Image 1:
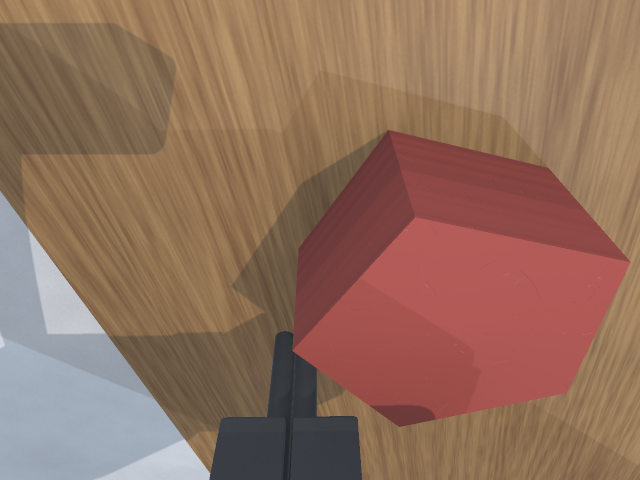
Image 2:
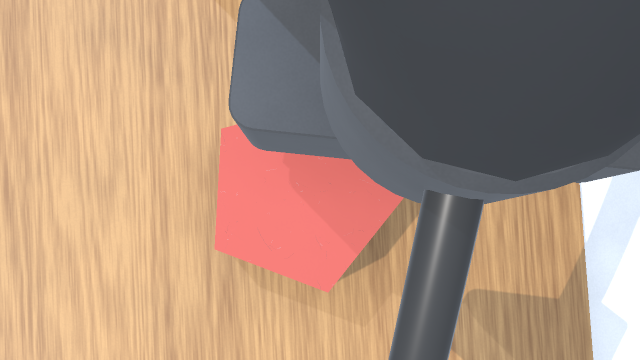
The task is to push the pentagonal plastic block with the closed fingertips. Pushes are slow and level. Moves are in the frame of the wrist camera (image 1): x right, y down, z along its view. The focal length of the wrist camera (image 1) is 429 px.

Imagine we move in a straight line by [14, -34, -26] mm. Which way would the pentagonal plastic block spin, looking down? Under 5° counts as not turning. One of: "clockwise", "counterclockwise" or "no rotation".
clockwise

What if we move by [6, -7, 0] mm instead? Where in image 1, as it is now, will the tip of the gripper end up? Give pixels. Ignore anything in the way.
[315, 321]

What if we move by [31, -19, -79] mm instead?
[475, 342]

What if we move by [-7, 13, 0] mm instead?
[274, 381]
